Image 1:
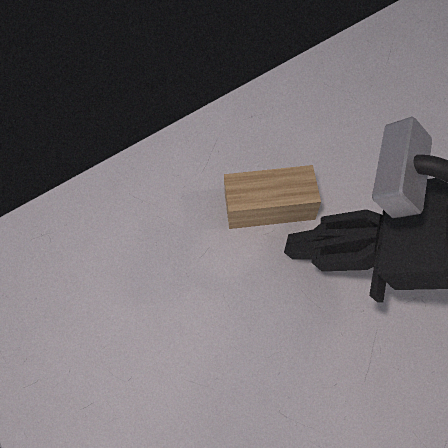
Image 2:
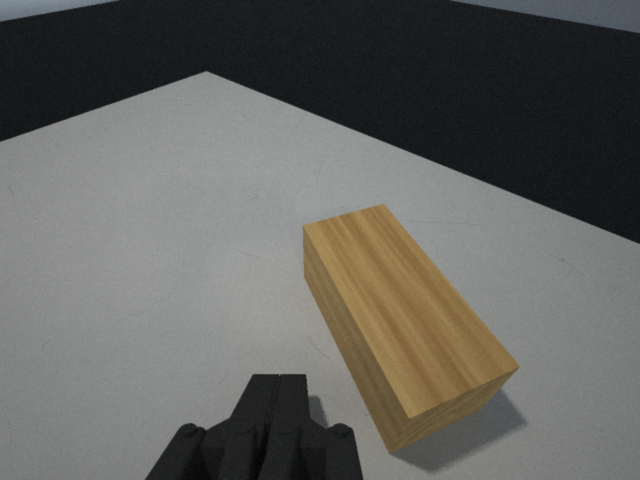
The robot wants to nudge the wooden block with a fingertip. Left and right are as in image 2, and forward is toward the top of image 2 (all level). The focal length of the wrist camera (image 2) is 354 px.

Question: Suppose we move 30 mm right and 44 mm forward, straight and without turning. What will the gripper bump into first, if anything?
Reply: The wooden block

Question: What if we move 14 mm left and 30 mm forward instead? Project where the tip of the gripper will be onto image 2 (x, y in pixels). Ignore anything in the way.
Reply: (253, 325)

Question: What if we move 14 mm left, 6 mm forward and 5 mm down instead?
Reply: (247, 382)

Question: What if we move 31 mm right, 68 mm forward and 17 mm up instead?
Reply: (351, 238)

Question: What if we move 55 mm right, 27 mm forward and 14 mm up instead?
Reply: (415, 313)
